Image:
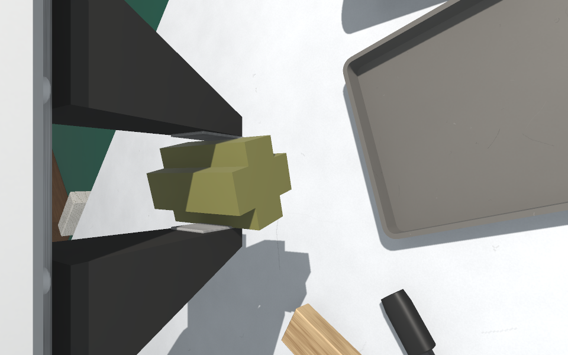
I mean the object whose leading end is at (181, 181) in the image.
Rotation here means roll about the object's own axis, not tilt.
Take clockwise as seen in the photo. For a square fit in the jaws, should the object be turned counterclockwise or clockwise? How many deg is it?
Clockwise, 15°
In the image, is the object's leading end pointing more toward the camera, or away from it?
Away
